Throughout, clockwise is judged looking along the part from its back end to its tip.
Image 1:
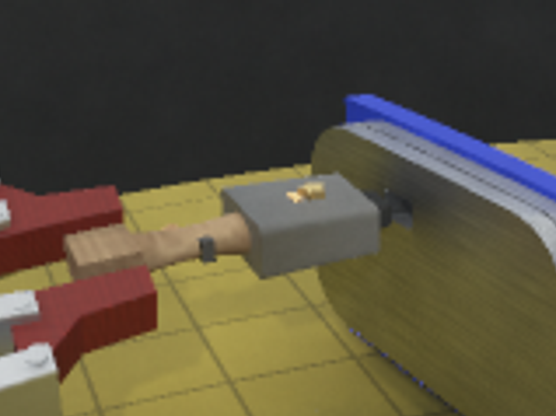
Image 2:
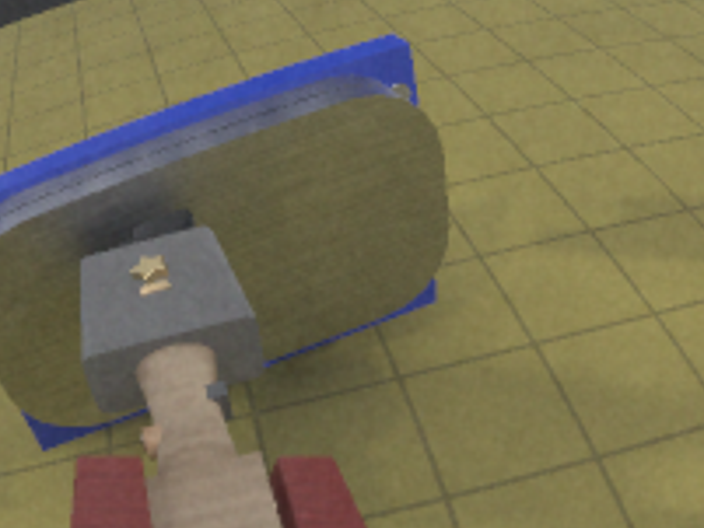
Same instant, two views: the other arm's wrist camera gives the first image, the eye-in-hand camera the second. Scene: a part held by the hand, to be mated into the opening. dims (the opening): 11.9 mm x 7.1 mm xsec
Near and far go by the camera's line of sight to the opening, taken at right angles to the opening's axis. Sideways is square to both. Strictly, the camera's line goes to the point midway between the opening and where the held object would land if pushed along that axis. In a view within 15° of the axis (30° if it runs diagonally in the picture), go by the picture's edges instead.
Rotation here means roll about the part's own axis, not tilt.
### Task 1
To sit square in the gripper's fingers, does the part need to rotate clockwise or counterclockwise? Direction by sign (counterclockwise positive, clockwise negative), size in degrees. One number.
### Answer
-19.8
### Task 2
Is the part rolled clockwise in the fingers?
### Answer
no
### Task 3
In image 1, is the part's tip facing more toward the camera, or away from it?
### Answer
away
